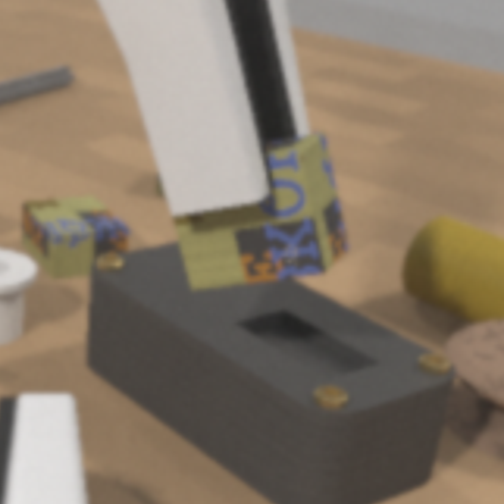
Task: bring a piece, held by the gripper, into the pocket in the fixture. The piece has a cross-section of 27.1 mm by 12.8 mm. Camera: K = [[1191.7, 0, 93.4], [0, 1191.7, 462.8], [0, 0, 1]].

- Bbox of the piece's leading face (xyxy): [192, 250, 349, 291]
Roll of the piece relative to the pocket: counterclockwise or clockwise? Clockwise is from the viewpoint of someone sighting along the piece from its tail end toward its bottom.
Counterclockwise
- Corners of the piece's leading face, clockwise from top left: (192, 291), (219, 268), (349, 250), (326, 274)
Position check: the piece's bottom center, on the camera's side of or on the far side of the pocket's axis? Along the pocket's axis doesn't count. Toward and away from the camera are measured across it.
Camera's side
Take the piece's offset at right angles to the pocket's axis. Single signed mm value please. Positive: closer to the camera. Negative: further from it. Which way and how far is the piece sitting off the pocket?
13.7
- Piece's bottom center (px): (269, 270)
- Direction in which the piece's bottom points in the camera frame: [0.28, 0.88, 0.37]
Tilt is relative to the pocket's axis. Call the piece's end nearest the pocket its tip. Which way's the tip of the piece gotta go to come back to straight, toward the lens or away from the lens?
Away
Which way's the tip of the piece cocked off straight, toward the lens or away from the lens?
Toward
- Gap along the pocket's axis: 20.0 mm
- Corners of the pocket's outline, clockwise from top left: (233, 322), (284, 309), (381, 363), (328, 379)
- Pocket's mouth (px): (305, 342)
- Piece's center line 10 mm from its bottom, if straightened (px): (276, 219)
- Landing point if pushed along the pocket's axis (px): (256, 366)
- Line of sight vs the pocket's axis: 65 degrees
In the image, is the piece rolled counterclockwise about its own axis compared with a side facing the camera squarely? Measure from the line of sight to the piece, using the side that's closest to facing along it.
No
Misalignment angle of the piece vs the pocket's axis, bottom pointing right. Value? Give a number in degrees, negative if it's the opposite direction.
21
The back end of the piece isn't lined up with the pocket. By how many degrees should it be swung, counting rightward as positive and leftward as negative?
+21°
